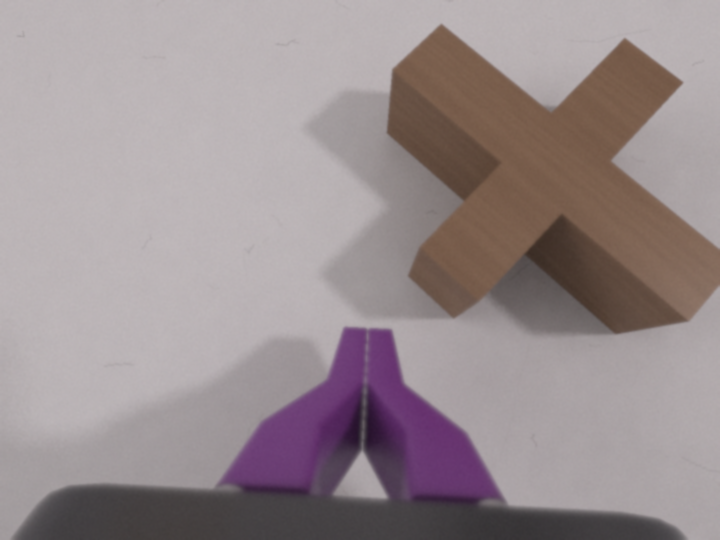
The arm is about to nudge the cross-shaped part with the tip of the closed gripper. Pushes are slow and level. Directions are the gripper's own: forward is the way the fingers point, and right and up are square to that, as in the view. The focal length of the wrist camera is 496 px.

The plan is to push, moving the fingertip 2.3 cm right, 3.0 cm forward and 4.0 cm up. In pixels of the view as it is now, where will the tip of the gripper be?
[463, 173]

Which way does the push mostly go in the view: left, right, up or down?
up

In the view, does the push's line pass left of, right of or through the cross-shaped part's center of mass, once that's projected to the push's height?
Left of it

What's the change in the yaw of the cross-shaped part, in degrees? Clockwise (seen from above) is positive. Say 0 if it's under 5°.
28
